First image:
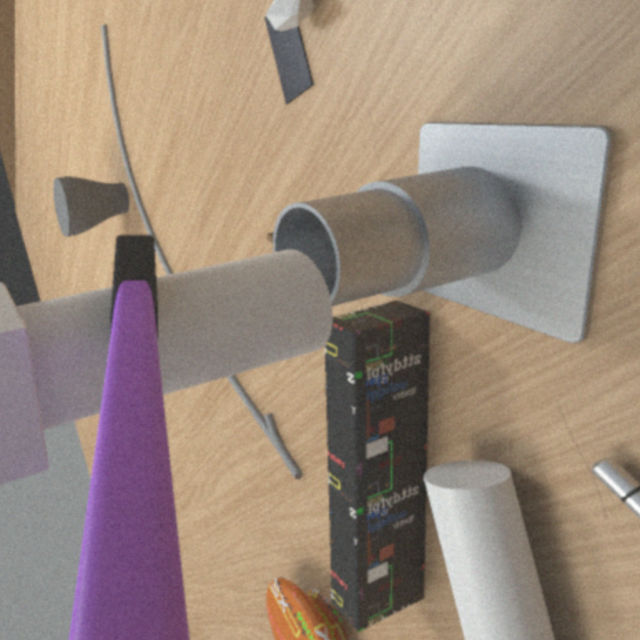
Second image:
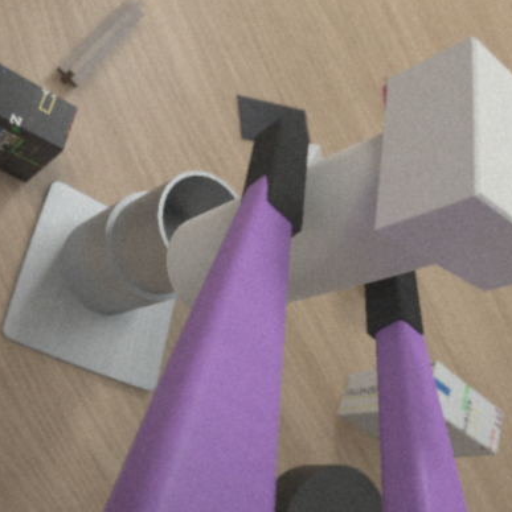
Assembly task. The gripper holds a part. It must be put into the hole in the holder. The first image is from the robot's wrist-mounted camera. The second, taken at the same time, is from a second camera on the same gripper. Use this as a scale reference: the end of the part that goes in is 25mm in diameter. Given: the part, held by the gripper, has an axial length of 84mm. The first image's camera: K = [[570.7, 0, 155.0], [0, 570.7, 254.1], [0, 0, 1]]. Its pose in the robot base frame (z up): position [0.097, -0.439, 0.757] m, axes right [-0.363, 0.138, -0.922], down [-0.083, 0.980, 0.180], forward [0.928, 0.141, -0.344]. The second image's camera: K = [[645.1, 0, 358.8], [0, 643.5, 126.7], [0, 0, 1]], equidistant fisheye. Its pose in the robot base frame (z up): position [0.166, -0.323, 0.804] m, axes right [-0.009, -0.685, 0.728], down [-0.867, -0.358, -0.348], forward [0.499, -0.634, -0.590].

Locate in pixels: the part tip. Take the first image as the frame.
(298, 300)
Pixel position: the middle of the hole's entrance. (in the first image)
(303, 256)
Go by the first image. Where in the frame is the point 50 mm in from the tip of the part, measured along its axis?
(100, 349)
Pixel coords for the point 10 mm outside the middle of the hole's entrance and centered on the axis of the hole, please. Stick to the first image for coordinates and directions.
(272, 263)
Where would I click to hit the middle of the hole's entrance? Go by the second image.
(206, 223)
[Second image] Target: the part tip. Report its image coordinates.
(211, 267)
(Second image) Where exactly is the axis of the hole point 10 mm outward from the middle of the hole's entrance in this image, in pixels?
(227, 214)
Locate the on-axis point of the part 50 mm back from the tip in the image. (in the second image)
(367, 213)
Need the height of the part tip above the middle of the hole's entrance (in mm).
14.5 mm
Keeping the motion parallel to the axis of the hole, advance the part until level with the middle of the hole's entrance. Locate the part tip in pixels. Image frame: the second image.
(179, 277)
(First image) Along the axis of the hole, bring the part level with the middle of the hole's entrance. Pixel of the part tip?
(347, 288)
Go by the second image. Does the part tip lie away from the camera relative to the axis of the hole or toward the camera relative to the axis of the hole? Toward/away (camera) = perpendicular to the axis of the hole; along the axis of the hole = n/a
toward
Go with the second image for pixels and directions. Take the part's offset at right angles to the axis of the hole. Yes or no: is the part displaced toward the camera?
Yes
